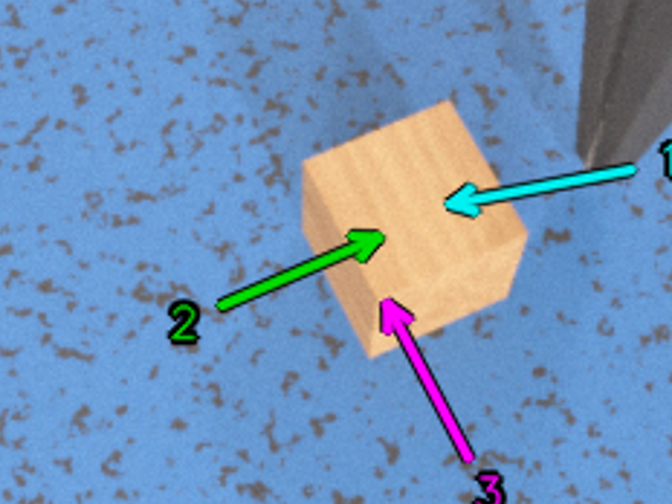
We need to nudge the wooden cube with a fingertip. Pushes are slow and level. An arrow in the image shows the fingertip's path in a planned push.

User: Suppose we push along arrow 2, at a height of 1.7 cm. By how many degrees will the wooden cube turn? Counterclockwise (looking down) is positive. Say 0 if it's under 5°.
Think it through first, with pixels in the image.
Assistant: The push goes from (221, 305) to (377, 237).
In the image, it goes mostly right.
The center of mass is at (408, 231). Projected to the push's height, it's at (409, 225).
The push's line passes through the center of mass.
Pushing right, through the center of mass, slides it with almost no turn.
Answer: 0
